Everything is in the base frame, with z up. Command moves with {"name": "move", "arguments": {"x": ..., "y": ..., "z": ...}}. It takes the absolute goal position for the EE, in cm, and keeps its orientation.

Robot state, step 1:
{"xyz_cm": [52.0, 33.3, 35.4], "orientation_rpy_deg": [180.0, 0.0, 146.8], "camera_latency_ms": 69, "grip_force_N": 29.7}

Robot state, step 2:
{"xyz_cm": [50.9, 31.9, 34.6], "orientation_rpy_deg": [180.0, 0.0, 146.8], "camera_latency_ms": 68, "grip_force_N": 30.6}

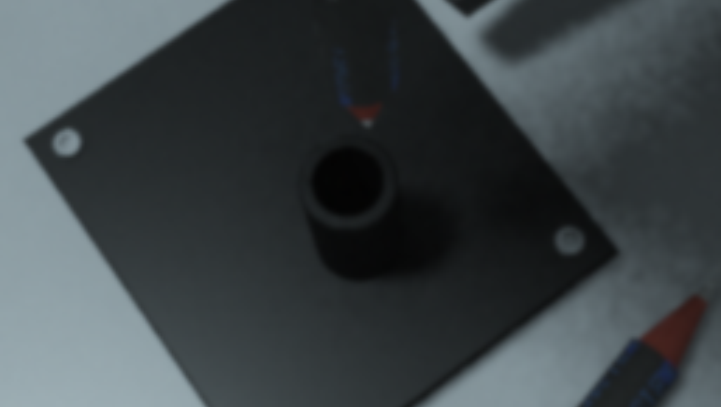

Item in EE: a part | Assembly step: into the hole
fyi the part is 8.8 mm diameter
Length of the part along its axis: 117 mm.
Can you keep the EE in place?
{"name": "move", "arguments": {"x": 50.9, "y": 31.9, "z": 34.6}}
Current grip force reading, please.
30.6 N
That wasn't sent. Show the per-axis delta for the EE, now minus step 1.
[-1.1, -1.4, -0.8]
